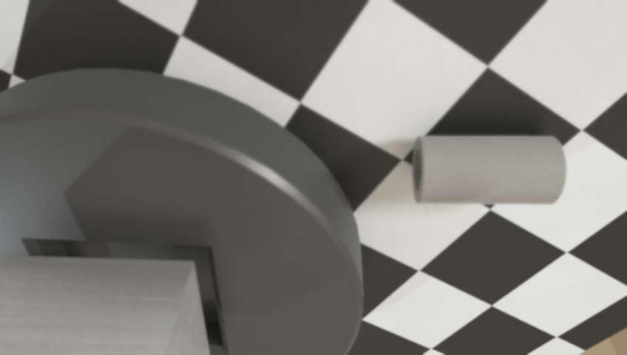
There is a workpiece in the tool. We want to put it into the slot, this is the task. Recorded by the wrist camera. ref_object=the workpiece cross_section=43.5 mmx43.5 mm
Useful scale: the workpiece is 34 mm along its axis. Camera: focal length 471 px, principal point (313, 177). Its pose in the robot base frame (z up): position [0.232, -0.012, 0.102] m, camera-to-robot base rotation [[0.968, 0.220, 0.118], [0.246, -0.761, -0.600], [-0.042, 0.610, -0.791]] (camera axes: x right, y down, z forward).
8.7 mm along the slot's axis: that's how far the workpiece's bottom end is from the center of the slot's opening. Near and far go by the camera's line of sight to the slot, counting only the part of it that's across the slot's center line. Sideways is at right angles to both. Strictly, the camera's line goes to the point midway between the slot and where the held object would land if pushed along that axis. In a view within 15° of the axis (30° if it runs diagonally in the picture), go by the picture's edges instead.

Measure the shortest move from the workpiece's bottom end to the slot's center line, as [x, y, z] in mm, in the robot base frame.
[1.1, -5.4, 0.0]

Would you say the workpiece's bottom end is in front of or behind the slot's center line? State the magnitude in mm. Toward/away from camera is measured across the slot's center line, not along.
in front, 5.0 mm

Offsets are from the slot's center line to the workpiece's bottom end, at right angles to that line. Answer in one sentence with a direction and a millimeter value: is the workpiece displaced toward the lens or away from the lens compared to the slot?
It is displaced 5.0 mm toward the lens.

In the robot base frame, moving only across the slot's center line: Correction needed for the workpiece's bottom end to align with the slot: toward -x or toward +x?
+x

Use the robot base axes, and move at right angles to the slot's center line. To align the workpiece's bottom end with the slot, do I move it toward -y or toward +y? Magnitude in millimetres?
-y, 5.4 mm

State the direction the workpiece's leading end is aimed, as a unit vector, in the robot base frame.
[-0.01, -0.05, -1.00]

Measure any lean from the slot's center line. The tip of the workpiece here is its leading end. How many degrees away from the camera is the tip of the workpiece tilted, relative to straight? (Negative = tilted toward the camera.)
3°

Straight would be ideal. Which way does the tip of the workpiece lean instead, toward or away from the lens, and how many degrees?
Away from the lens, 3°

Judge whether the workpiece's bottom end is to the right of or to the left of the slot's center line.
left
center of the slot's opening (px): (135, 303)
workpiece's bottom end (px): (120, 317)
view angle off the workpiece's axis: 55 degrees
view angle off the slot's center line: 56 degrees
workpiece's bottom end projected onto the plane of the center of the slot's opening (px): (132, 290)
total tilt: 3 degrees
